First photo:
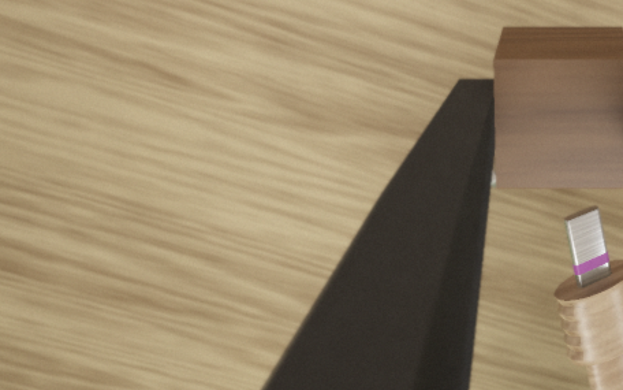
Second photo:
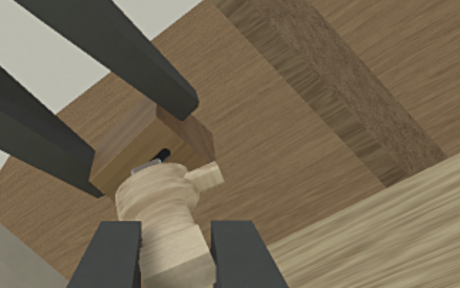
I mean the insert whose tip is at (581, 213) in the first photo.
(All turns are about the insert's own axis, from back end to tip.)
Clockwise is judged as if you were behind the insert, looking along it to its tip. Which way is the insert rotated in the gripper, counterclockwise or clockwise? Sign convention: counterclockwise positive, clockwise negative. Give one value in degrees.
21

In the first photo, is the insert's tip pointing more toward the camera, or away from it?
Toward
